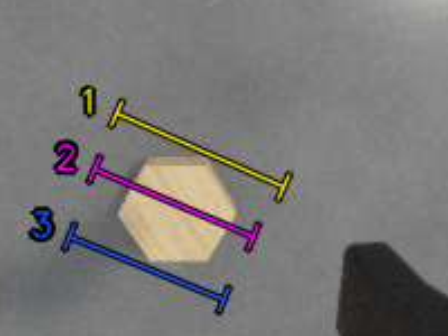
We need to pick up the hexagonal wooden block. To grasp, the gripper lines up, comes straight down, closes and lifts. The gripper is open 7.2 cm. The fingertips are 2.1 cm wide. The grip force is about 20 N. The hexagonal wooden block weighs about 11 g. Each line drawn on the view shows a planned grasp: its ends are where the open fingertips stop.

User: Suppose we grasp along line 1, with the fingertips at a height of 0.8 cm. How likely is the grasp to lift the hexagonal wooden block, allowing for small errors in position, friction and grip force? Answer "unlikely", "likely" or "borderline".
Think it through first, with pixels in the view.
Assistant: Open fingertips: (116, 113) and (283, 186)
Way in: clear.
The fingers overlap it by 0.4 cm from their tips.
They only catch its edge, so the first finger pushes it aside.
Answer: unlikely
